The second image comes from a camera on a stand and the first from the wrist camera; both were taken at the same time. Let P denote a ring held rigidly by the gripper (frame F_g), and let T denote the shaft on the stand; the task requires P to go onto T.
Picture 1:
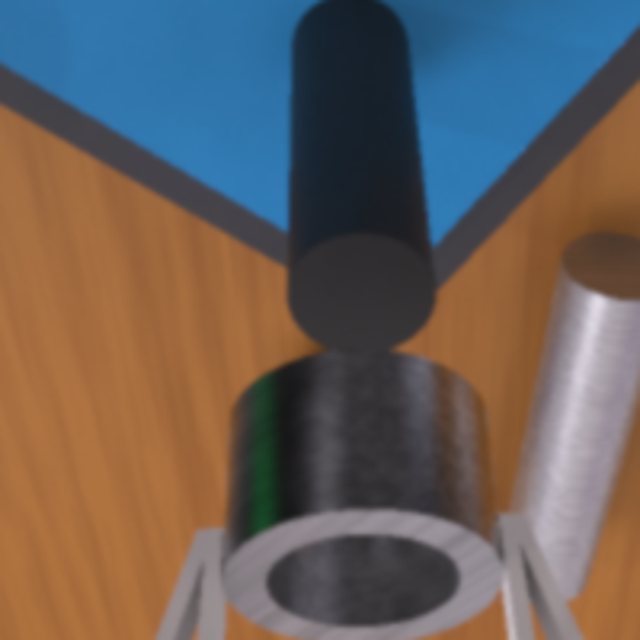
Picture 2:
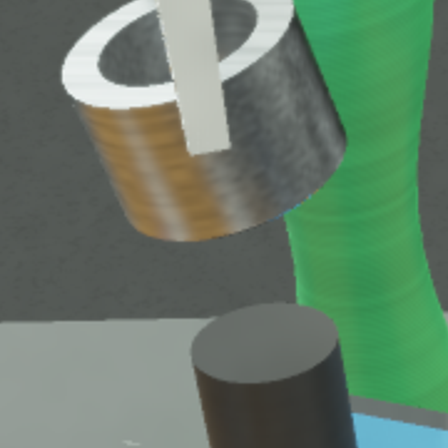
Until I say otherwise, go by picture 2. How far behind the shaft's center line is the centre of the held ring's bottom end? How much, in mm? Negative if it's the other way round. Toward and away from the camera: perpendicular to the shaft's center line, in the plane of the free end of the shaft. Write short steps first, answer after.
Picture 2: leading end at (236, 173), shaft at (264, 342)
Picture 1: leading end at (359, 428), shaft at (361, 296)
Let g be the gap along the axis, d the offset away from picture 2's camera, and s the offset to the right in picture 2
s ≈ 0.4 mm
In picture 2 it looks 19.5 mm out along the axis: 0.85 g + 0.53 d = 19.5
In picture 1 it looks -0.9 mm across the axis (right is positive): -1.0 d + 0.06 s = -0.9
Solving: g = 22.4 mm, d = 0.9 mm
=> 0.9
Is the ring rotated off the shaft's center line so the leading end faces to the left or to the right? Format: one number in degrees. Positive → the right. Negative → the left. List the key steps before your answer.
Leading end at (236, 173)
10 mm back along its center line: (204, 100)
If it were straight, that would be at (221, 96)
The difference has a component of 18.0 px to the left
At about 9.11 px/mm, that's 18.0 / 9.11 = 2.0 mm
Its rear end leans asin(2.0 / 10) = 12° that way, so its leading end points to the right
=> 12
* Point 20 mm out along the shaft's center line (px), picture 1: (367, 414)
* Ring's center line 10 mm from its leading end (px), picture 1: (361, 511)
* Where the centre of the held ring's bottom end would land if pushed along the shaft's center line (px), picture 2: (267, 337)
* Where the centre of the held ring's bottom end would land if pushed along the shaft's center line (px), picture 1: (354, 293)
